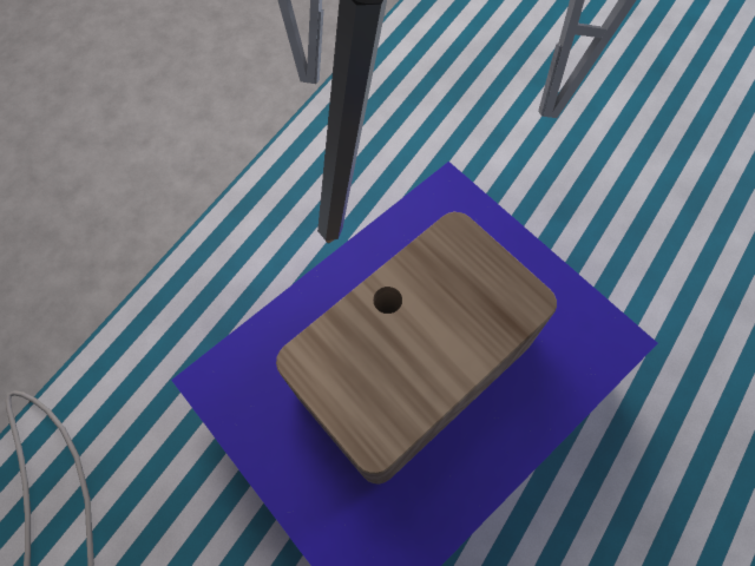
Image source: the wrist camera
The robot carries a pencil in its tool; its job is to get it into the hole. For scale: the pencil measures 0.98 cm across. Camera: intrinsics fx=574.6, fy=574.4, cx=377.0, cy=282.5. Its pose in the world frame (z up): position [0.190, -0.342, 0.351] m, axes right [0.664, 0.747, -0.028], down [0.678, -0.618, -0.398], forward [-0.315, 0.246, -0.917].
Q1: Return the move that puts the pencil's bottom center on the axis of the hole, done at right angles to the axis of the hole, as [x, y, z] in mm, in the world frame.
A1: [27.5, 7.2, 0.0]
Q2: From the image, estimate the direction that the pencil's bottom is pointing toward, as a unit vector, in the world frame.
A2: [-0.17, -0.07, -0.98]
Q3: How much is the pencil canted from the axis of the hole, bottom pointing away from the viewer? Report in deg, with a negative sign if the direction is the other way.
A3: 6
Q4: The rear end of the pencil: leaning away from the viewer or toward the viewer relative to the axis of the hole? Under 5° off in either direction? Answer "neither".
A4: toward
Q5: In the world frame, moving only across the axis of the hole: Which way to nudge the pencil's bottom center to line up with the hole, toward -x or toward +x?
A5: +x
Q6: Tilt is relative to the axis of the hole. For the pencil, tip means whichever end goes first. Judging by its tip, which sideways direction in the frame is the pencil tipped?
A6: Left
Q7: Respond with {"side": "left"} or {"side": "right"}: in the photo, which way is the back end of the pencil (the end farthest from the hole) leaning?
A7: {"side": "right"}
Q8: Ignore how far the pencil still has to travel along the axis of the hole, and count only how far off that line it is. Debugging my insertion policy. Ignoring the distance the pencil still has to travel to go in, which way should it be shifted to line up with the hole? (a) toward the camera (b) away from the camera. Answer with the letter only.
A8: a
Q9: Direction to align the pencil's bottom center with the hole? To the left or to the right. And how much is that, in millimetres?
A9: right, 21.2 mm
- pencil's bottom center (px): (328, 242)
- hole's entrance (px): (387, 300)
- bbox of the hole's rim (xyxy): [373, 286, 402, 313]
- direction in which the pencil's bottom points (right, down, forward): [-0.14, 0.32, 0.94]
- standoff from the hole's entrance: 23.9 mm
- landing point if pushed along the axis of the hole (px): (334, 267)
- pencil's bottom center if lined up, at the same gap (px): (387, 277)
